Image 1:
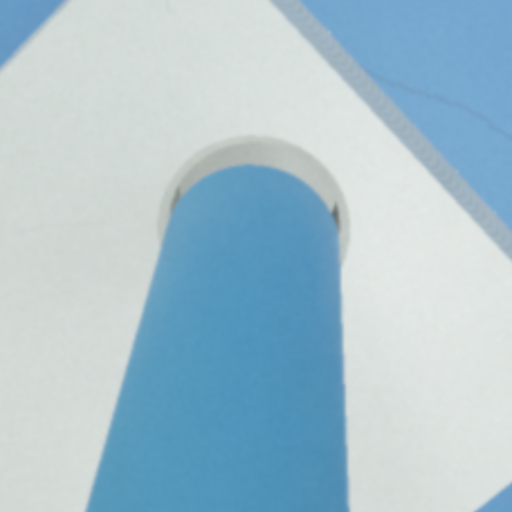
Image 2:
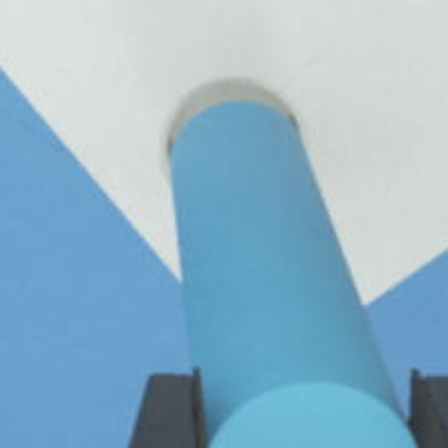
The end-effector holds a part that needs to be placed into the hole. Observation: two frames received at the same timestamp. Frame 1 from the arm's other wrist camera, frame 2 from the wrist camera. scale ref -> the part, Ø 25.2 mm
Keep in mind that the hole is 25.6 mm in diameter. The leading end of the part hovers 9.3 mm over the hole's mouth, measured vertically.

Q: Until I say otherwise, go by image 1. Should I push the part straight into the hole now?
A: Yes. It's lined up and straight, so guide it straight in.
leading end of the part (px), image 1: (252, 250)
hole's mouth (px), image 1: (254, 230)
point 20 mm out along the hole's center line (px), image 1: (249, 276)
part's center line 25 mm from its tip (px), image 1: (244, 313)
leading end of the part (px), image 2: (238, 165)
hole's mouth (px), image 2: (234, 149)
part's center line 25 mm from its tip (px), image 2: (249, 215)
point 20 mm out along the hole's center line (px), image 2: (242, 185)
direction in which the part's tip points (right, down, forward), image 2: [0.03, -0.29, 0.96]
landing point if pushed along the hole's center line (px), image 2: (234, 149)
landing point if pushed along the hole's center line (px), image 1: (253, 230)
